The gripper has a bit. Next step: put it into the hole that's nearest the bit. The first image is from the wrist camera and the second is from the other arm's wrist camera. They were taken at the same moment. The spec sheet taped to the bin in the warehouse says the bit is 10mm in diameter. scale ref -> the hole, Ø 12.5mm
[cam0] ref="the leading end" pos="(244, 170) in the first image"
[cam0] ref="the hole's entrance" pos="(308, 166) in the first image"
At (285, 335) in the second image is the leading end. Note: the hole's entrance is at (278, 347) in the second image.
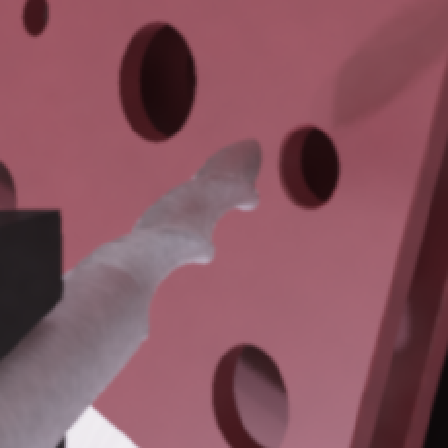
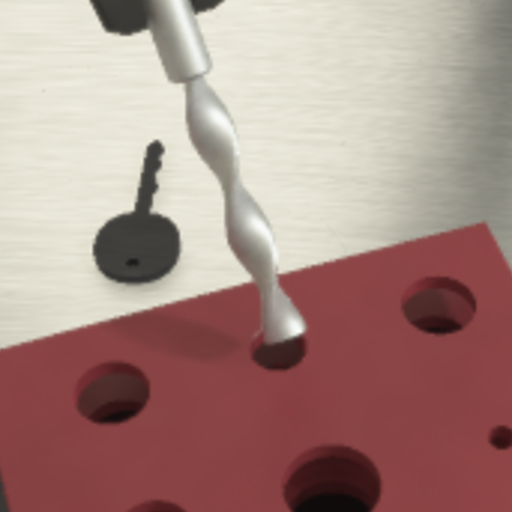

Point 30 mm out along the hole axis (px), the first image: (150, 199)
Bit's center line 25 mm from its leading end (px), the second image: (249, 233)
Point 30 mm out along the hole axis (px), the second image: (272, 263)
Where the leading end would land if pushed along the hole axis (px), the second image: (287, 360)
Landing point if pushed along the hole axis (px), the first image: (288, 161)
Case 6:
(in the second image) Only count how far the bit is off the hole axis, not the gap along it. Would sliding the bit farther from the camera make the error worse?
No
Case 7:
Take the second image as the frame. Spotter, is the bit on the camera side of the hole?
Yes
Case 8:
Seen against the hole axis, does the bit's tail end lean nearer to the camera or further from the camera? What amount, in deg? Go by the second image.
32° further
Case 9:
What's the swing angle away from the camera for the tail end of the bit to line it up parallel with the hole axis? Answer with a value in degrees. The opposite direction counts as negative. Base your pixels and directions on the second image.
-32
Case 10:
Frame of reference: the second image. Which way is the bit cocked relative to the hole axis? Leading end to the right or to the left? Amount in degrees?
15° right
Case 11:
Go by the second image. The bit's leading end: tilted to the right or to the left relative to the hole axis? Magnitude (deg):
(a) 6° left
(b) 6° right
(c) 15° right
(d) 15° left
c
